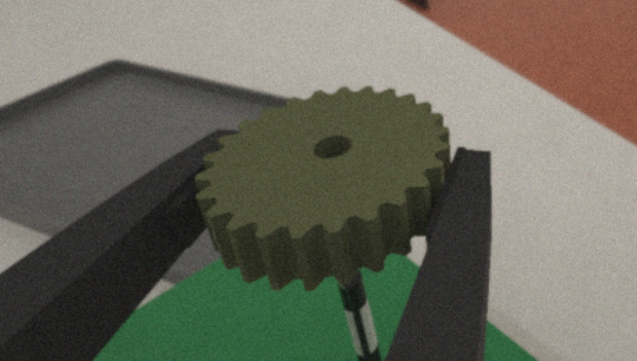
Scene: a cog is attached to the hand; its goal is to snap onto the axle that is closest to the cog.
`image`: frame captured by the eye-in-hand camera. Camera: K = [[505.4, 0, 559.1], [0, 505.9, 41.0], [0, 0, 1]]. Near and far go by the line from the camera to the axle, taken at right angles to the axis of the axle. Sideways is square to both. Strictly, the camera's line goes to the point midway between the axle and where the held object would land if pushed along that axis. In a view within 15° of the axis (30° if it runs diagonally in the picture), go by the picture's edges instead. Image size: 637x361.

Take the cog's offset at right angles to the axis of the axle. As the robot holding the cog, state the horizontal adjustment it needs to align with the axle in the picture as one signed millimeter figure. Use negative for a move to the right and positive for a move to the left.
+2.7 mm
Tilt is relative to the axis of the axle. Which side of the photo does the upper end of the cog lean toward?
The right.
